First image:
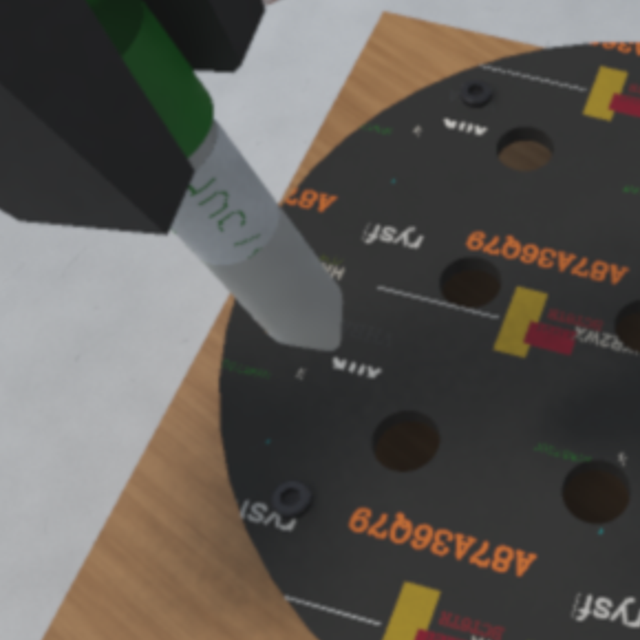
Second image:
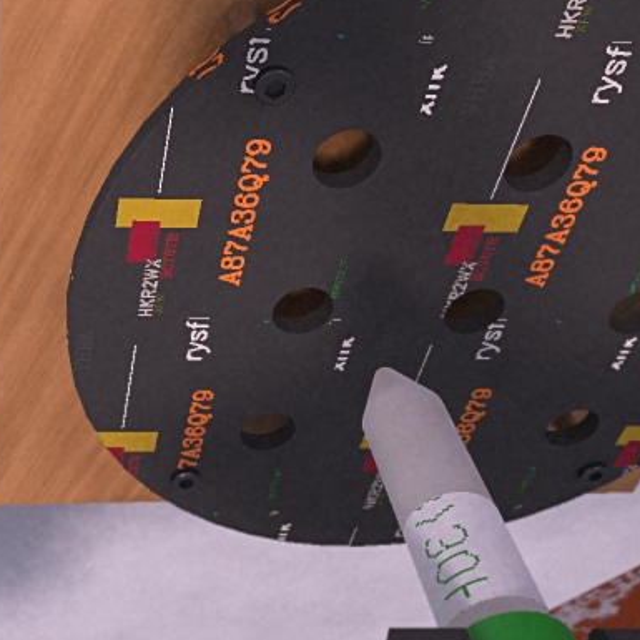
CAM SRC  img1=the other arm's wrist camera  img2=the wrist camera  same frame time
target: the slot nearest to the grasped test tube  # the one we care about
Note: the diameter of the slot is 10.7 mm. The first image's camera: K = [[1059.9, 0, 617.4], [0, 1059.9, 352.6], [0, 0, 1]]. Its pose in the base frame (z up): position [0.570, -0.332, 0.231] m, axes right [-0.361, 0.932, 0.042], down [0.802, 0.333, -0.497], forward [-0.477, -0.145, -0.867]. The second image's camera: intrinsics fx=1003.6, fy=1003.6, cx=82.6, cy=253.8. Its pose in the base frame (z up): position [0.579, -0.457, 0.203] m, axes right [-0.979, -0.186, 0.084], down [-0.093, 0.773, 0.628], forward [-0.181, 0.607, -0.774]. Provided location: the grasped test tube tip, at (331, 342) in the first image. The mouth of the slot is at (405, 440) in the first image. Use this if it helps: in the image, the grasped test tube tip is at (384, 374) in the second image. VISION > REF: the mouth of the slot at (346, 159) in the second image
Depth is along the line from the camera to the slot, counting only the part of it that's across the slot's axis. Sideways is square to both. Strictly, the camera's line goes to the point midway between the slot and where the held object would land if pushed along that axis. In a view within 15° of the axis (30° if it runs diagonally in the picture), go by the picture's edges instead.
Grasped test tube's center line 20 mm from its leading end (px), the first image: (254, 250)
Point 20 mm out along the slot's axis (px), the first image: (387, 380)
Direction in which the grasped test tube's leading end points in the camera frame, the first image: [0.14, 0.45, 0.88]
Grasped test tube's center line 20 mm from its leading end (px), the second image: (437, 494)
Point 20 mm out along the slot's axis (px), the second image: (388, 240)
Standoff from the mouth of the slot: 45.1 mm
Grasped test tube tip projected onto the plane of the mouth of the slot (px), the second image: (290, 160)
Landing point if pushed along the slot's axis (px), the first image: (387, 491)

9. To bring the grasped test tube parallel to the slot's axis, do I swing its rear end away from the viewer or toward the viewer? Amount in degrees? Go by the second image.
11 degrees away

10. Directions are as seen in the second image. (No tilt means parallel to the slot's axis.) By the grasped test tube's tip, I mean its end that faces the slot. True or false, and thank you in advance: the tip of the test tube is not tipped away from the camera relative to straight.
False

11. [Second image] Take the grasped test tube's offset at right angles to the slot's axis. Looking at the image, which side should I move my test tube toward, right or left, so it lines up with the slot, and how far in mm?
Right, 7.6 mm

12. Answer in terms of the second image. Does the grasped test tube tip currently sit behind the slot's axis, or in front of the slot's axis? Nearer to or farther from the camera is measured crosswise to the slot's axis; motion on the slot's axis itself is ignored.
In front

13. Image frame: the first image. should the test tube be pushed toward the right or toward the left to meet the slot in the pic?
toward the right

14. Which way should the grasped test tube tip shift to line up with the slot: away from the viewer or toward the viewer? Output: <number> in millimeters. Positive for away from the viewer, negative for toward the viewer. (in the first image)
7.2

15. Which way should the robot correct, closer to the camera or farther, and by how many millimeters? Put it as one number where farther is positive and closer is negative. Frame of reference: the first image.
+7.2 mm
